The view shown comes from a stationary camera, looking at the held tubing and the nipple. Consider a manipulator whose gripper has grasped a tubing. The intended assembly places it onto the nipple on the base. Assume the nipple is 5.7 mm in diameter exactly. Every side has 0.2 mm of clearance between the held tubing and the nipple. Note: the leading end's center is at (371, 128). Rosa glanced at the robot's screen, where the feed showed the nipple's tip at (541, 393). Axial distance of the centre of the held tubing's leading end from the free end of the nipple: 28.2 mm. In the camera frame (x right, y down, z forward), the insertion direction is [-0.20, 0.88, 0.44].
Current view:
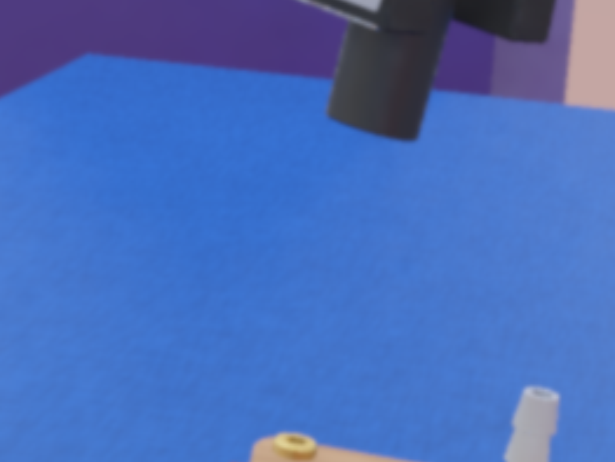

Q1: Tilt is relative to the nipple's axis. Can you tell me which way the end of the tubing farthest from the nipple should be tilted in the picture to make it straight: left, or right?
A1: Left

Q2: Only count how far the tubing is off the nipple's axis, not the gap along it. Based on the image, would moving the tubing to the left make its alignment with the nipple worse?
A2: Yes

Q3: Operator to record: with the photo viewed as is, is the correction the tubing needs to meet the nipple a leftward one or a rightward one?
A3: Rightward

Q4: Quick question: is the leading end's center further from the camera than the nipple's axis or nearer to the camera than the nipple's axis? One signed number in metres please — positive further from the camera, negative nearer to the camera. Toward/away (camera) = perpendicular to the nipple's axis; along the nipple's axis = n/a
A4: -0.0025

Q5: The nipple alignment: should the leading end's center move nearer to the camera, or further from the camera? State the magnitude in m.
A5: further, 0.0025 m

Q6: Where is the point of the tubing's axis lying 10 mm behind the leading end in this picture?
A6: (393, 42)

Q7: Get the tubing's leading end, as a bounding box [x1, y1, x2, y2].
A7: [324, 113, 417, 143]

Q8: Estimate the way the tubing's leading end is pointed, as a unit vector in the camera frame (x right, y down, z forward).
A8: [-0.27, 0.89, 0.37]

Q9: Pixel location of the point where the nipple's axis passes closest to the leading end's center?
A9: (593, 171)

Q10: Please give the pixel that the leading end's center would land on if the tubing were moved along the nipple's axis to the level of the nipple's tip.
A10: (330, 355)

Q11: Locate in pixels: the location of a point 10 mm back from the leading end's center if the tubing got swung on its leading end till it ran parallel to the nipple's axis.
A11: (386, 41)
